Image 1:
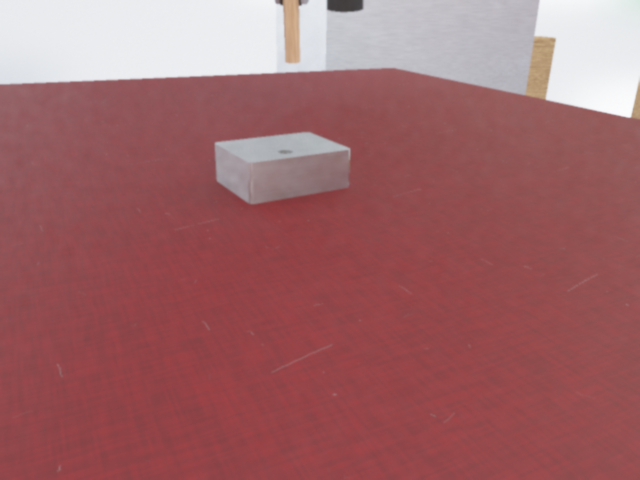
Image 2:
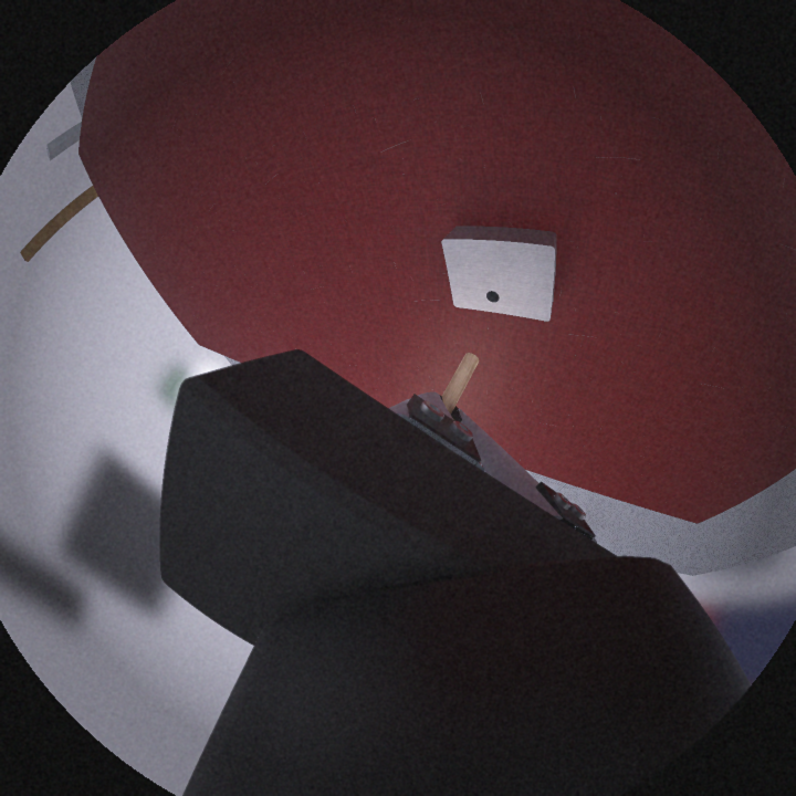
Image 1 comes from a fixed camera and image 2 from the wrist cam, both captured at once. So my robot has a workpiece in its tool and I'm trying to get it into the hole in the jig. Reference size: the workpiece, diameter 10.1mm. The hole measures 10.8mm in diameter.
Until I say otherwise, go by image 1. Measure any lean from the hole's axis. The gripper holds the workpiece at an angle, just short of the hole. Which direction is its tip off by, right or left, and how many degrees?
Right, 2 degrees
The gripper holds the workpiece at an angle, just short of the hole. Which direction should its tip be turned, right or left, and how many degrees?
Left, 2 degrees
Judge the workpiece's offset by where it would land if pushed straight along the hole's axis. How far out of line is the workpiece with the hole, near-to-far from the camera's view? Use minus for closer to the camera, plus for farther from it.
-5.7 mm
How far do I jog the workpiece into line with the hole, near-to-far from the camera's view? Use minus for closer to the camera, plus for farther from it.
+5.7 mm
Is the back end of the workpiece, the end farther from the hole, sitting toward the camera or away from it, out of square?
Toward the camera
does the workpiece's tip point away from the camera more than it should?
yes
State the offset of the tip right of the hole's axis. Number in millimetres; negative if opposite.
+5.3
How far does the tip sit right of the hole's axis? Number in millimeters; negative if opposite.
+5.3
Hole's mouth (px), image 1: [285, 151]
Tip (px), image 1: [292, 61]
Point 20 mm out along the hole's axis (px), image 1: [285, 123]
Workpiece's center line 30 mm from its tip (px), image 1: [291, 13]
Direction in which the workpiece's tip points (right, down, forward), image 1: [0.01, 0.85, 0.53]
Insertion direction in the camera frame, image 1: [-0.02, 0.92, 0.39]
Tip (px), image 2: [472, 358]
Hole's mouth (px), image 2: [492, 296]
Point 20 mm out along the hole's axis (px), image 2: [486, 311]
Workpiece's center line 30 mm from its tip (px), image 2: [452, 394]
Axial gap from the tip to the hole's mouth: 62.1 mm
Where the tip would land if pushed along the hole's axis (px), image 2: [495, 304]
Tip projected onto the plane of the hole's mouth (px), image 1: [292, 153]
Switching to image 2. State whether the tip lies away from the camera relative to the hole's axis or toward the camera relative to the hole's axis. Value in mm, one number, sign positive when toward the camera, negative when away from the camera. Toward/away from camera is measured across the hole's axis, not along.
-6.2
